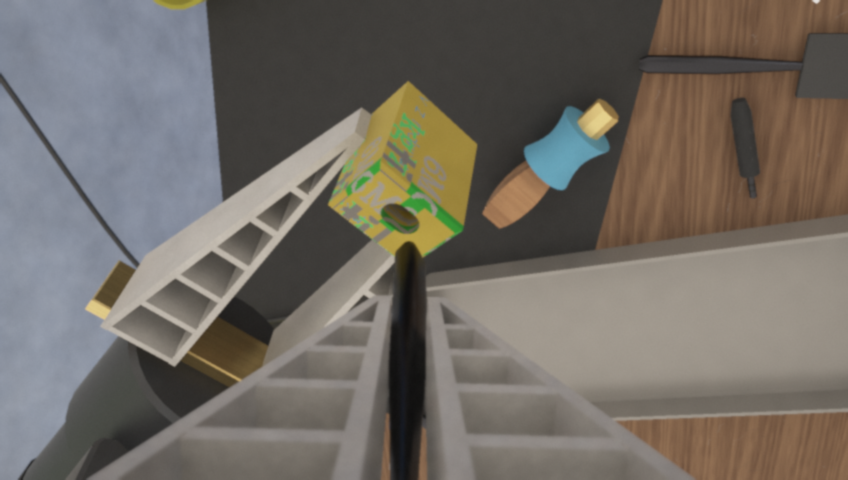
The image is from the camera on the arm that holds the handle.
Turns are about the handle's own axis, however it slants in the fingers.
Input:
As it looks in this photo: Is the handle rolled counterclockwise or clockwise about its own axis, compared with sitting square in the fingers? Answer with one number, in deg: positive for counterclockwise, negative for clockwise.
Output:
26
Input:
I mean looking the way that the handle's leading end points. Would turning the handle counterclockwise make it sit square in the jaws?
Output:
no
